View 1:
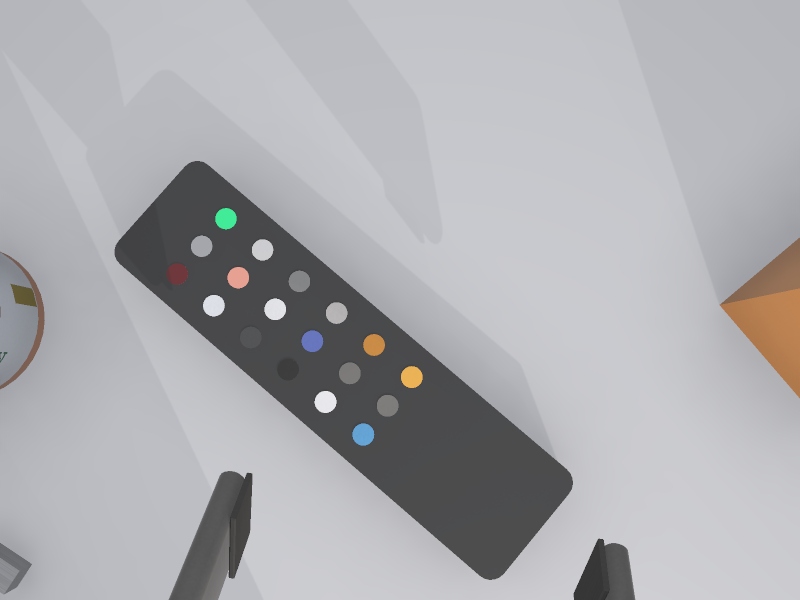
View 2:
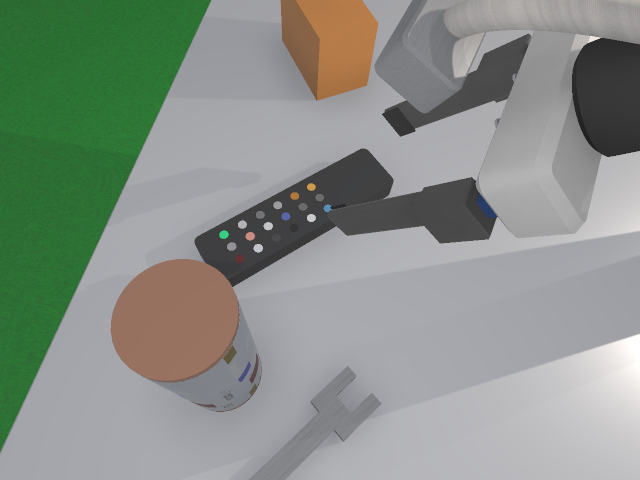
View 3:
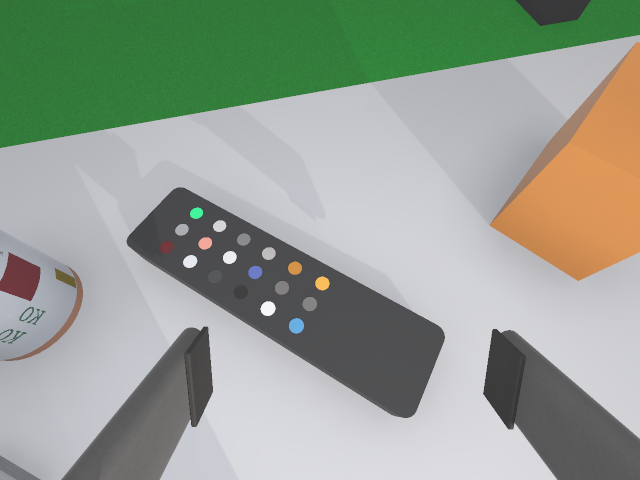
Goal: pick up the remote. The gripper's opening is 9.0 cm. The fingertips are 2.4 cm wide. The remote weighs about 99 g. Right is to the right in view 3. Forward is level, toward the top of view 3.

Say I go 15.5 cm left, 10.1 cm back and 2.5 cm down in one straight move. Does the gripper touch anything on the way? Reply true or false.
false
